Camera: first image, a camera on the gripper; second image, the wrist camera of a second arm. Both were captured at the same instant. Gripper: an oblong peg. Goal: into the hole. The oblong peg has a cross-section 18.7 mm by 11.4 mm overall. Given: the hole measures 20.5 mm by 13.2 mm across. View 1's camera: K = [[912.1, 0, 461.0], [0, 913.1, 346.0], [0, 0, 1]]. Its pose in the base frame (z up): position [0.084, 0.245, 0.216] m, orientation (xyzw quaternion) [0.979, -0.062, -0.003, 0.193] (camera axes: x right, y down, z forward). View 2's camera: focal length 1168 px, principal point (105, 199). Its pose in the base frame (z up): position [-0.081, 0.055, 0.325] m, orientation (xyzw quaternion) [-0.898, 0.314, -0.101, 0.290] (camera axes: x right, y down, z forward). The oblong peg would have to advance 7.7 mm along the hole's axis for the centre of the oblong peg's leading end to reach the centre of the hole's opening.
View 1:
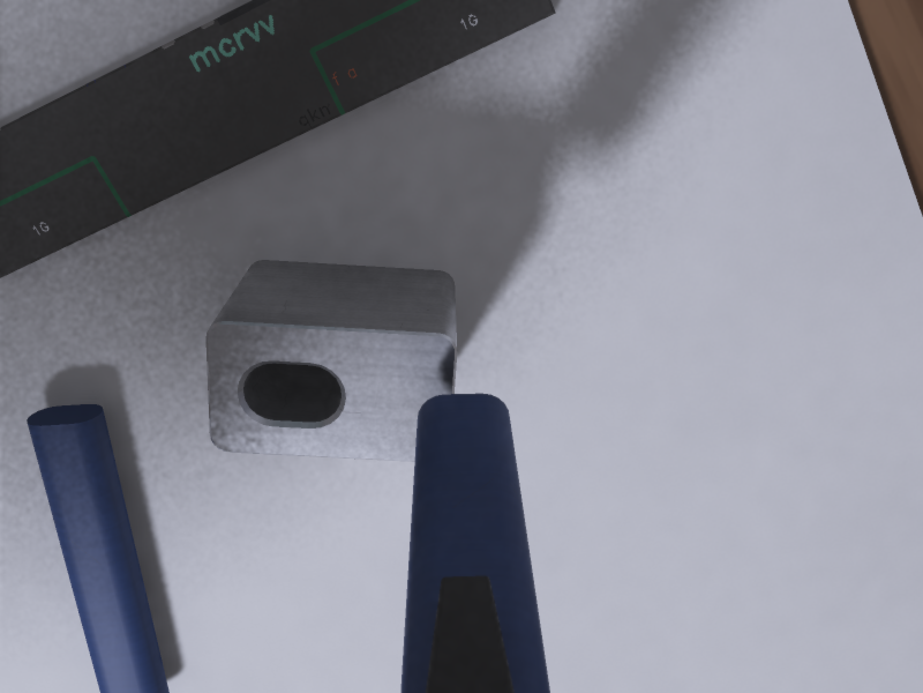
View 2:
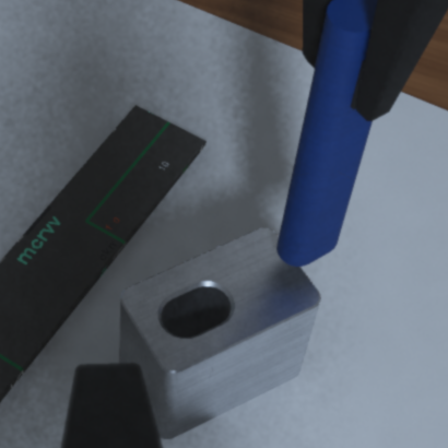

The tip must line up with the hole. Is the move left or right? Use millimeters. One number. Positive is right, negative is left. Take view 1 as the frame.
-35.5
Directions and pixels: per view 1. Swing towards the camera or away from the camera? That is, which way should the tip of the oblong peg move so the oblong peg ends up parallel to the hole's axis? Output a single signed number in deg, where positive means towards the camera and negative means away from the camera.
0
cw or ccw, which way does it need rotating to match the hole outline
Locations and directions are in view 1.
cw
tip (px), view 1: (463, 419)
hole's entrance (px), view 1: (291, 395)
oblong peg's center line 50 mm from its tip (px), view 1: (470, 568)
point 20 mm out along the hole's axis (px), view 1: (275, 440)
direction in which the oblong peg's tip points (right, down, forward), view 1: [-0.02, -0.38, 0.93]
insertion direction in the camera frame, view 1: [-0.02, -0.38, 0.93]
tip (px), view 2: (307, 243)
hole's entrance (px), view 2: (196, 309)
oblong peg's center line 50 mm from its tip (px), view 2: (335, 131)
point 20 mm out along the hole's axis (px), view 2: (201, 271)
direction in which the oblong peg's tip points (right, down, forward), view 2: [0.00, 0.58, 0.81]
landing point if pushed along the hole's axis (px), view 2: (303, 258)
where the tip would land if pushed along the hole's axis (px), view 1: (462, 402)
